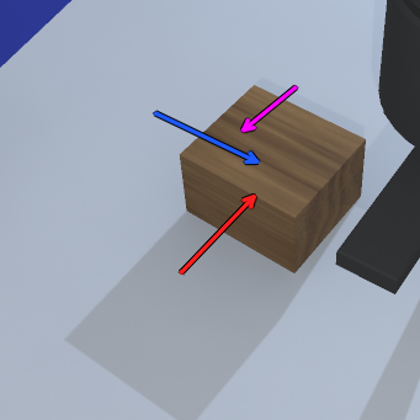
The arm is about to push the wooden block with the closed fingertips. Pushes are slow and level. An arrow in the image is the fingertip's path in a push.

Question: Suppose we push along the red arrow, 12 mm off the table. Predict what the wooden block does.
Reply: It slides along with almost no turn.
